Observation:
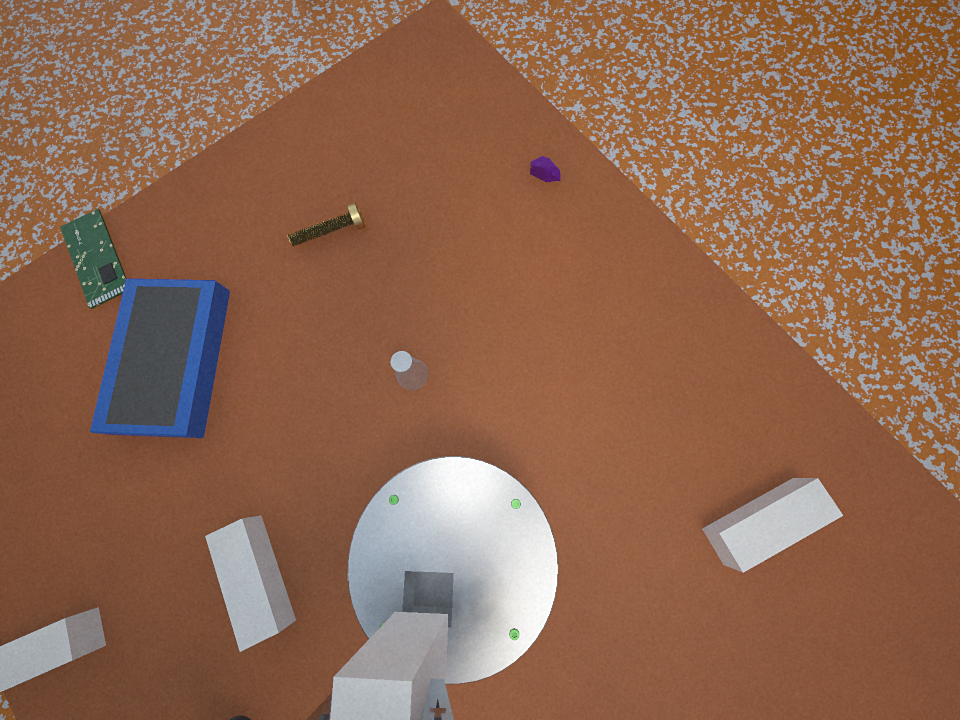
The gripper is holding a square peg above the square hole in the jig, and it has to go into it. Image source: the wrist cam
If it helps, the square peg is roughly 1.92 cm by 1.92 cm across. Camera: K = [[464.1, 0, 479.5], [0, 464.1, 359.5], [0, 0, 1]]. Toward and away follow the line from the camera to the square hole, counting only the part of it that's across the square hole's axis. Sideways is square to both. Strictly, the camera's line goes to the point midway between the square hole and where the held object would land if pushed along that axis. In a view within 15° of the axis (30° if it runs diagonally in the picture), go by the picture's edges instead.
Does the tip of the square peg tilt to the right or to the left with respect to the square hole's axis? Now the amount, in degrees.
right, 2.6 deg
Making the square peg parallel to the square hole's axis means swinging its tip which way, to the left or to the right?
left
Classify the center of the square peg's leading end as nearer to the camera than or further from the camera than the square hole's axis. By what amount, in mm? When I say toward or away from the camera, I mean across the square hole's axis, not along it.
further, 8 mm
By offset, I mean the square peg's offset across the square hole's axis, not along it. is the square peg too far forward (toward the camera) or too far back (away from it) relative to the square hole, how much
too far back, 8 mm
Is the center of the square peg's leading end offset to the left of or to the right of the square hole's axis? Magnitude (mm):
right, 5 mm
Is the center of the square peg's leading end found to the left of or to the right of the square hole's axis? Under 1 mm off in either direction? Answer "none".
right
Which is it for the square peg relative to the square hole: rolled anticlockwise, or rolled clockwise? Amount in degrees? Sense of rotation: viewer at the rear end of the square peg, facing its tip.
anticlockwise, 0.8 deg
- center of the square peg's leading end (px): [420, 643]
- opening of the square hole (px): [427, 598]
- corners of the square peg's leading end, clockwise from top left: [395, 611], [448, 614], [446, 675], [391, 672]
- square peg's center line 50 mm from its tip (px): [376, 713]
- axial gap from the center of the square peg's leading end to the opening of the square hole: 20 mm
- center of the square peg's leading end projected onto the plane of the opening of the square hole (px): [428, 625]
